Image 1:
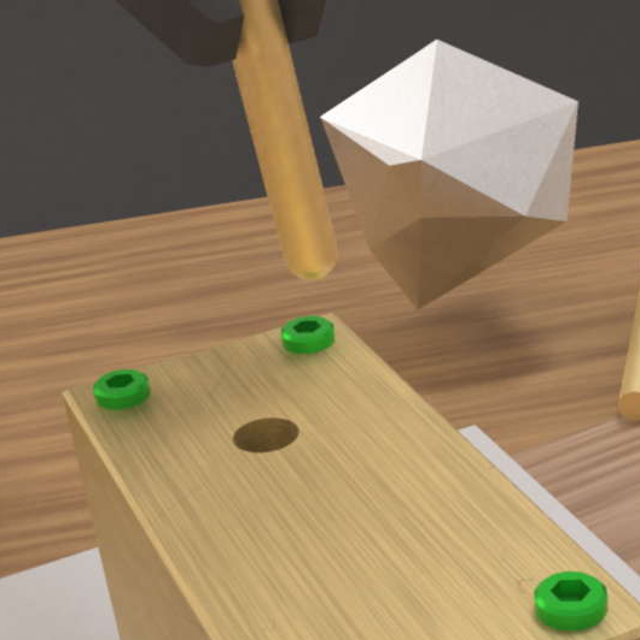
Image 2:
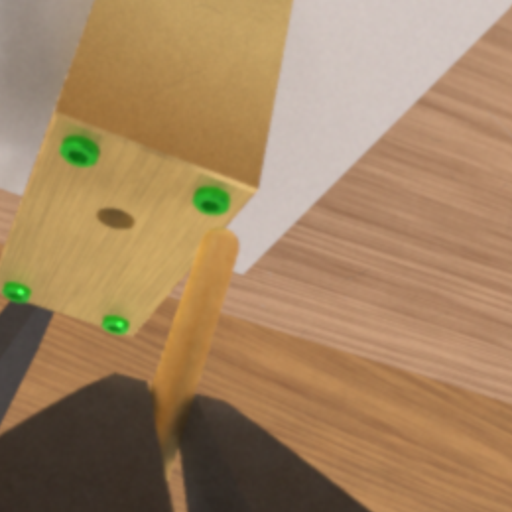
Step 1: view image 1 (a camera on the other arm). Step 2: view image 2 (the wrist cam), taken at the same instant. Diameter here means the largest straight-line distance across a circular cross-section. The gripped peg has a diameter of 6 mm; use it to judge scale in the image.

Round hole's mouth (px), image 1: (265, 434)
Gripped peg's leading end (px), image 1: (316, 276)
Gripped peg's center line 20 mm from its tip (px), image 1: (273, 106)
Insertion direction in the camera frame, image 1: [0.10, 0.84, 0.53]
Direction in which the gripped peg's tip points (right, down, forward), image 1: [0.20, 0.82, 0.54]
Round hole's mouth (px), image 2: (115, 218)
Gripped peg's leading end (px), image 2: (224, 231)
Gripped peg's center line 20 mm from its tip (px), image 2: (188, 344)
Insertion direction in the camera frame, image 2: [0.18, -0.84, 0.51]
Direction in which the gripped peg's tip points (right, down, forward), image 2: [0.26, -0.79, 0.56]
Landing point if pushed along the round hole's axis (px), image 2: (231, 196)
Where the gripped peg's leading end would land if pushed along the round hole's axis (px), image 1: (322, 328)

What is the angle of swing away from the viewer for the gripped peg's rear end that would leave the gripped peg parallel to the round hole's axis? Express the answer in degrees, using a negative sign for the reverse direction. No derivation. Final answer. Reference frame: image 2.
+3

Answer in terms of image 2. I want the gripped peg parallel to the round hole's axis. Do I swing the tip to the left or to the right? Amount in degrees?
6° left

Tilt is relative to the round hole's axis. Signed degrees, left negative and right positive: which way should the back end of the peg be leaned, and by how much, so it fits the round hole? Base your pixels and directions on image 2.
+6°

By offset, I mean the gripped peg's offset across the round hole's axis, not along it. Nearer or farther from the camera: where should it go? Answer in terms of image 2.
farther

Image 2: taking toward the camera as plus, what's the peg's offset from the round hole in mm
+15.1 mm

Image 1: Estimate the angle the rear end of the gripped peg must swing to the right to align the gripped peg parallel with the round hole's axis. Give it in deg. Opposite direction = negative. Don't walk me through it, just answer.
+6

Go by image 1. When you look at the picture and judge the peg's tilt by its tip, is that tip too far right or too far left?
The tip is too far right.
